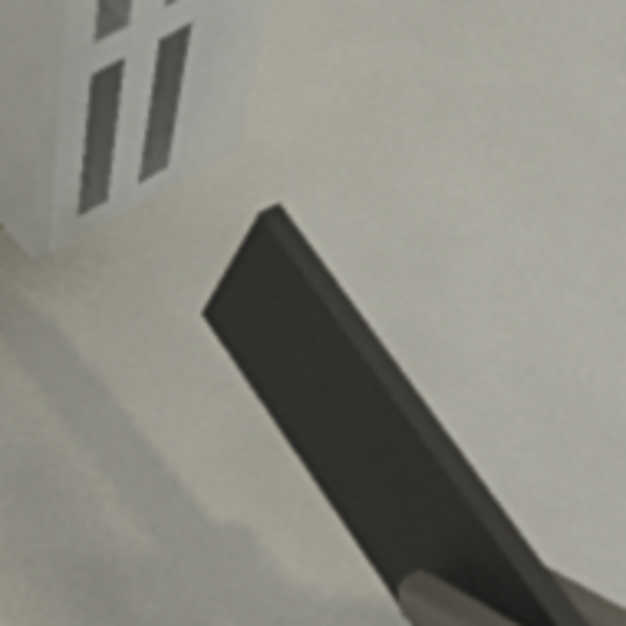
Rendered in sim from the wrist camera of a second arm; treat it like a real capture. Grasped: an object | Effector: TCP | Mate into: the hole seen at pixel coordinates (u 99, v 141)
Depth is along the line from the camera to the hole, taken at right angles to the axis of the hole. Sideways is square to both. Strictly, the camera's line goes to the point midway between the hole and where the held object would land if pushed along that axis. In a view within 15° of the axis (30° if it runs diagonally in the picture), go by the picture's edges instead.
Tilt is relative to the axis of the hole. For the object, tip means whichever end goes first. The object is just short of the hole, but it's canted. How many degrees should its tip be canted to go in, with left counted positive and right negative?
+9°
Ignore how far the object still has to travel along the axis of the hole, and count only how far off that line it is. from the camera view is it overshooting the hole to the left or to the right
to the right
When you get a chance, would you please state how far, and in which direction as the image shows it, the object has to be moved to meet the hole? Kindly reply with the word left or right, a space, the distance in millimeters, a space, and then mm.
left 1.7 mm
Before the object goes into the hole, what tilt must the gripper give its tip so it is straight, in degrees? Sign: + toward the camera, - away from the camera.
-6°
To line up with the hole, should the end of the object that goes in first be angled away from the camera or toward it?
away
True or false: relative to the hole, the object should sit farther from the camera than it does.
False
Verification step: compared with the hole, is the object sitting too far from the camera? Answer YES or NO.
YES
